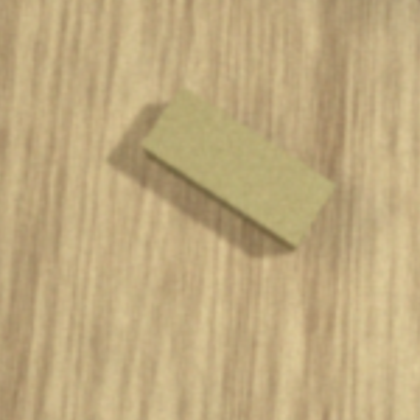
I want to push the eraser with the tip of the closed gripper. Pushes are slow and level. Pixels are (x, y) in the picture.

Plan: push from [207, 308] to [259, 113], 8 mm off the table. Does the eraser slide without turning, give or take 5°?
No.
